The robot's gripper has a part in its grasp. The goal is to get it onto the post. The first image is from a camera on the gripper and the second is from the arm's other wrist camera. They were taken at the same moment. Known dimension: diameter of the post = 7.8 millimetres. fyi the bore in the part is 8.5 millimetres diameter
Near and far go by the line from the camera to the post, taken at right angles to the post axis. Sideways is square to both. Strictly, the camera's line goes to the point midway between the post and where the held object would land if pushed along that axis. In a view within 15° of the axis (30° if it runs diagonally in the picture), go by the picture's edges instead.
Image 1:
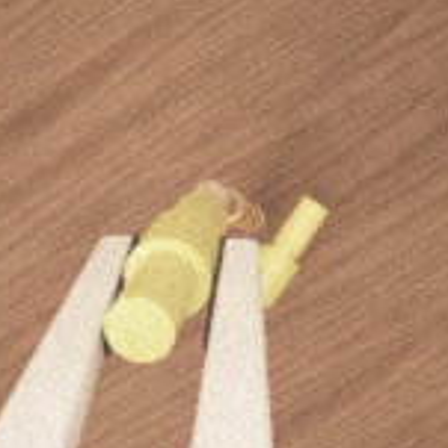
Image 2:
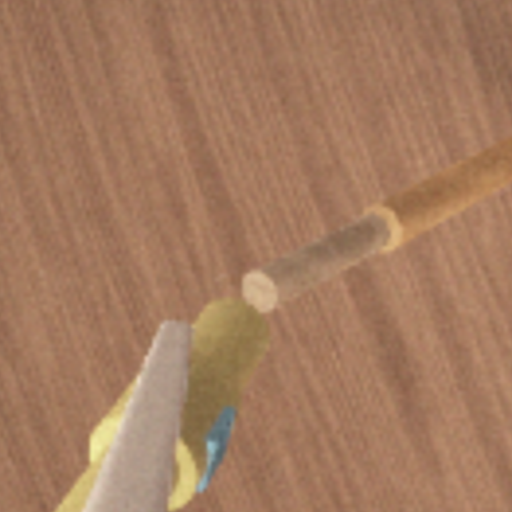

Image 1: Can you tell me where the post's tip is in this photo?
(208, 195)

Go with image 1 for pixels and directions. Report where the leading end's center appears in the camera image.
(201, 216)

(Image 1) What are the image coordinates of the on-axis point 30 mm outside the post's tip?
(192, 186)

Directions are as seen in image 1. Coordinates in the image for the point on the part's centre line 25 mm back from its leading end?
(182, 251)

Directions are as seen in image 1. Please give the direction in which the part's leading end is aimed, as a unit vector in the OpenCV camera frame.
[0.04, -0.08, 1.00]

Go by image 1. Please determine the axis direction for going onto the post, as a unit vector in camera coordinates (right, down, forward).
[0.00, 0.24, 0.97]

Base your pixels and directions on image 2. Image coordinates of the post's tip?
(253, 294)

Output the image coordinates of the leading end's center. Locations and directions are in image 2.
(235, 330)

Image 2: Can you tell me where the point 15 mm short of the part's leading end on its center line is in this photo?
(205, 373)

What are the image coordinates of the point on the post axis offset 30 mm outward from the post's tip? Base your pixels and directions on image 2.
(144, 350)

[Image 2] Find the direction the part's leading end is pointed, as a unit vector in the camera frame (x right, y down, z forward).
[0.24, -0.30, 0.92]

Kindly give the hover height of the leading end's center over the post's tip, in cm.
1.30

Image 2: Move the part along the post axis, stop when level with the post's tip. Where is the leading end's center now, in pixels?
(279, 306)

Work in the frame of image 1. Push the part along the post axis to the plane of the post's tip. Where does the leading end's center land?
(207, 218)

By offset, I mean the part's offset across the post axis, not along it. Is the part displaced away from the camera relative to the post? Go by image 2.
No

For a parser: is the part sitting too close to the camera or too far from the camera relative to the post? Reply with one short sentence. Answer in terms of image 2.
It is too close to the camera.

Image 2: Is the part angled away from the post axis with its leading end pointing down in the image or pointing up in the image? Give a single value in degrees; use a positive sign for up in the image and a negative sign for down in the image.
14

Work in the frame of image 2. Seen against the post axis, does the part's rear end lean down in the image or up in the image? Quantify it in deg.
14 degrees down

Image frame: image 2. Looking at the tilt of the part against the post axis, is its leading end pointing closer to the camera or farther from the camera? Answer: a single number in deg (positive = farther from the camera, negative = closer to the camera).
12

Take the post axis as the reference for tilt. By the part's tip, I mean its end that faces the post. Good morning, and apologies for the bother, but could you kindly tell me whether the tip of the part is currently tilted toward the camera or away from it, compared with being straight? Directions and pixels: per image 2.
Away

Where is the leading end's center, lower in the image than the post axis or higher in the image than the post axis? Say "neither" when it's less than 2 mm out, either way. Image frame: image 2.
Lower

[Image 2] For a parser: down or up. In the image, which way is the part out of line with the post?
down

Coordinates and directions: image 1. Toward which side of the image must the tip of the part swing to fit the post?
Left

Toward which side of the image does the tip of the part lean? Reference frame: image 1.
Right
